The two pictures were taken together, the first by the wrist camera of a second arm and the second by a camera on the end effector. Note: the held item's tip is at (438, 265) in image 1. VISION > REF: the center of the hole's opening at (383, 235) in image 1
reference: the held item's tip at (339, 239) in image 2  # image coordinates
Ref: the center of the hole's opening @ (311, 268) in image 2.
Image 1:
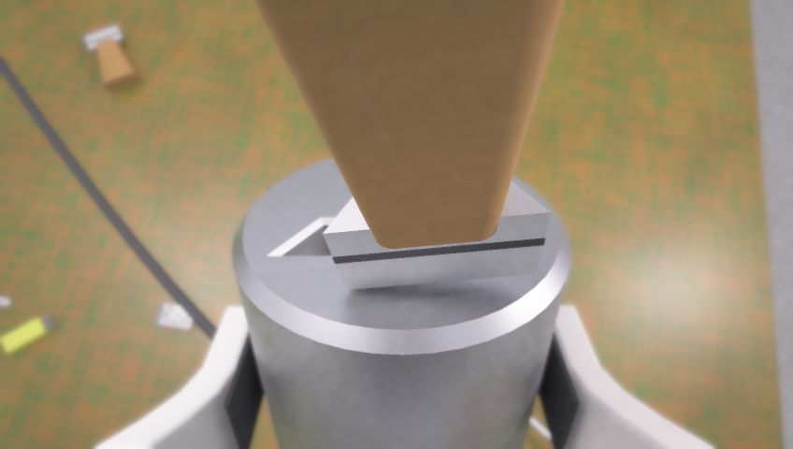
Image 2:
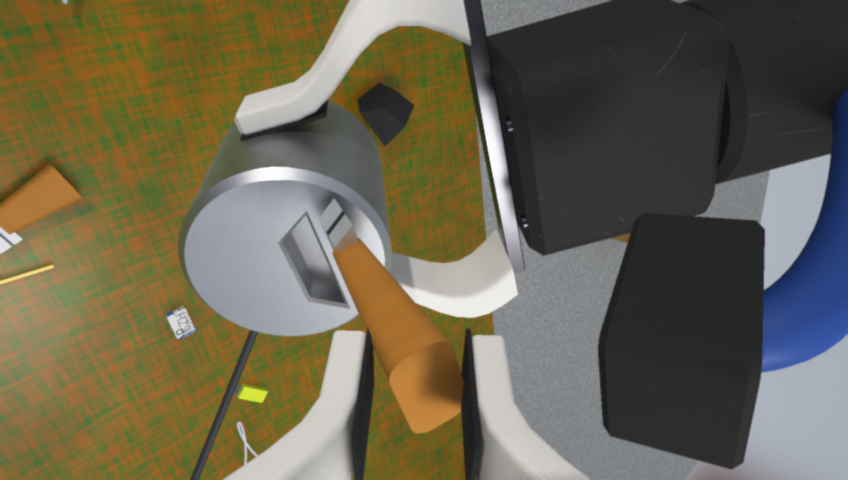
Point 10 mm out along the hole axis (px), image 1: (381, 184)
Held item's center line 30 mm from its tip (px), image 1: (423, 105)
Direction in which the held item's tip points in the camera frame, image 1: [0.12, 0.60, 0.79]
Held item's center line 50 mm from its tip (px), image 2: (418, 369)
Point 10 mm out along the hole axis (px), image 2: (309, 290)
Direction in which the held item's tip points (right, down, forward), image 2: [-0.44, -0.54, 0.72]
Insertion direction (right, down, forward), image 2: [-0.12, -0.56, 0.82]
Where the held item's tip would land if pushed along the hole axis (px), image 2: (339, 234)
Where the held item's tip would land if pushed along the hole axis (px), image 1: (438, 279)
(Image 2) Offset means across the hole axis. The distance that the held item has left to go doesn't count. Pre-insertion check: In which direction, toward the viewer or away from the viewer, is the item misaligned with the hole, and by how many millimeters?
Toward the viewer, 12.3 mm
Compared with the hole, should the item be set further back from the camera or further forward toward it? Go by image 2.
Further back
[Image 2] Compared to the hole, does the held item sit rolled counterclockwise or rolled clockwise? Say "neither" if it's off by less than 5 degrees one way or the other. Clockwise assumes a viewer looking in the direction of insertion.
neither
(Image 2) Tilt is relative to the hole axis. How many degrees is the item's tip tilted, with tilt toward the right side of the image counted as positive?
-19.6°
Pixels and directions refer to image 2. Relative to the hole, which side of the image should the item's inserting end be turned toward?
Right
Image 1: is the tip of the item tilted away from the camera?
yes
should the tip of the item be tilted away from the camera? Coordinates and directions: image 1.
no
